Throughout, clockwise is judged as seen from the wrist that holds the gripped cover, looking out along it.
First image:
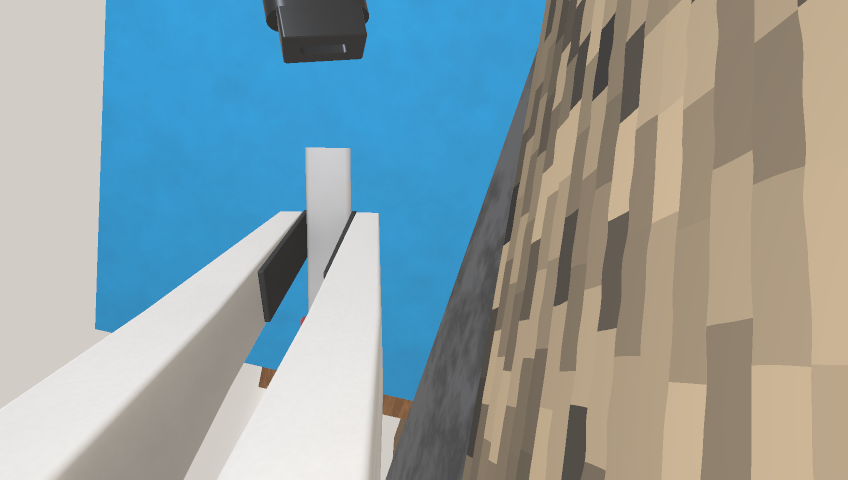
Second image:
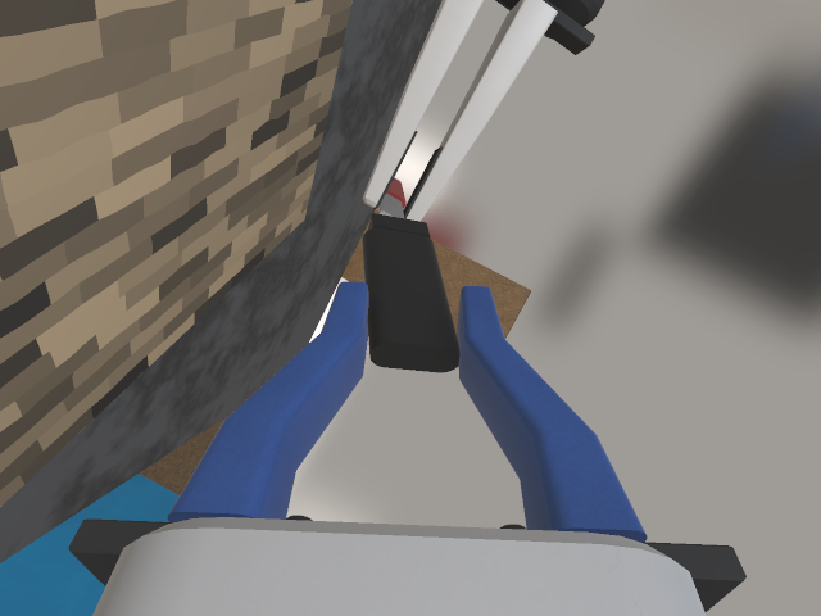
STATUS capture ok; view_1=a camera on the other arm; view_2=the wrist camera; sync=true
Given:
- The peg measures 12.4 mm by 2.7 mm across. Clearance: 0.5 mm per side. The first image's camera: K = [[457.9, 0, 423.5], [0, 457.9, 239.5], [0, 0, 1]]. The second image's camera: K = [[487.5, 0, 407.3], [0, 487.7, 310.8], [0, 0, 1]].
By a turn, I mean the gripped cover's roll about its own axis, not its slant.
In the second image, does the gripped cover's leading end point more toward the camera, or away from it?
Away
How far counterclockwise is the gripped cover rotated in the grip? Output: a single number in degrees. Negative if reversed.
-14
